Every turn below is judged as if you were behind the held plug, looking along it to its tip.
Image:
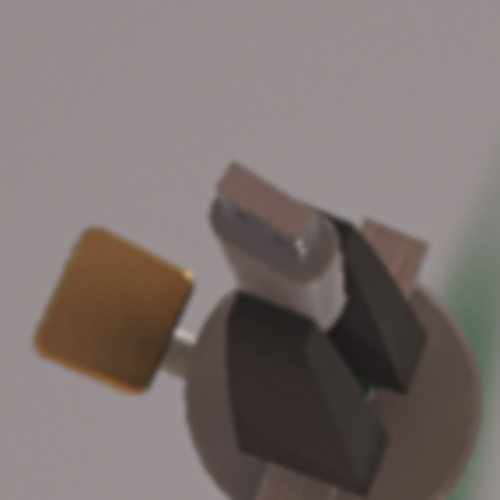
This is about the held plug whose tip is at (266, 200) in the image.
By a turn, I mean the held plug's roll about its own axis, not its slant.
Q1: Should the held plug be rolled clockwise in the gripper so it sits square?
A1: Yes
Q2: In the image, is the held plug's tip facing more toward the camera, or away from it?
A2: Toward
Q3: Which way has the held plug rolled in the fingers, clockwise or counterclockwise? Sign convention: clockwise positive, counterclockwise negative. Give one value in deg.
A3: -10
